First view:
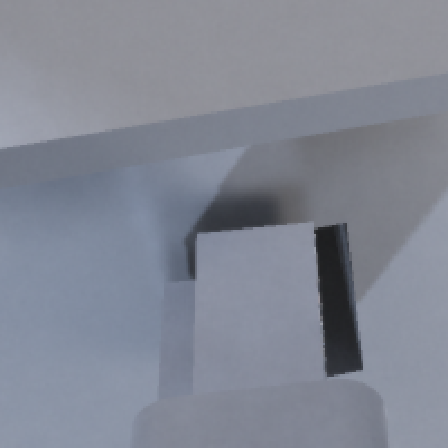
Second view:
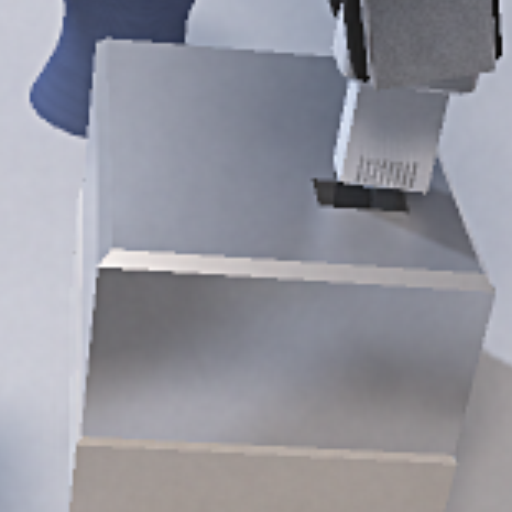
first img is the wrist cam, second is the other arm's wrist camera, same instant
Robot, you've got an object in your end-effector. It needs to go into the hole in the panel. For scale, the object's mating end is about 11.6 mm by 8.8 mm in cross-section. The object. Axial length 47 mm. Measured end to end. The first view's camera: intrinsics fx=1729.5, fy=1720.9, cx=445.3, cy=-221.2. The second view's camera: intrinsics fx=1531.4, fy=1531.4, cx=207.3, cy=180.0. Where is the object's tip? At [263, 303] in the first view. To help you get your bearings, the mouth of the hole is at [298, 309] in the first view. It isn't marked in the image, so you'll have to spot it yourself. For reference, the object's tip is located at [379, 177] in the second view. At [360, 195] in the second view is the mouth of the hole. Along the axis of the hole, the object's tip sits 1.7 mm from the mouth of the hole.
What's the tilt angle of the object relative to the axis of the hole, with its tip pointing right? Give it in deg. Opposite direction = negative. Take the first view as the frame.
5
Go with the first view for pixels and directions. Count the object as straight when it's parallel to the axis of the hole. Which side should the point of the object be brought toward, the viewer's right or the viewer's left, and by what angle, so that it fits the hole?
The viewer's left, 5°
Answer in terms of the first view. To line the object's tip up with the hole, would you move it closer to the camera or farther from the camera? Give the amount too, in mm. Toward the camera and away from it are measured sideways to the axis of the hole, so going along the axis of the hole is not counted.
farther, 2.6 mm
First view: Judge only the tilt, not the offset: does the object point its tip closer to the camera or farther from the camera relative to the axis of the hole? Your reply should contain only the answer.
farther
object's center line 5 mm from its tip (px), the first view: [264, 365]
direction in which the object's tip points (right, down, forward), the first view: [-0.11, -0.42, 0.90]
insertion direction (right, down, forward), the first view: [-0.20, -0.43, 0.88]
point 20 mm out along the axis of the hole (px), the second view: [388, 57]
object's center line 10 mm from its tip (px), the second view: [394, 107]
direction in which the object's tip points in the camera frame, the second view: [-0.14, 0.89, 0.42]
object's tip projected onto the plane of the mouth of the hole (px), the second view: [377, 188]
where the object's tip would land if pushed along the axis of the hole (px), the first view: [260, 283]
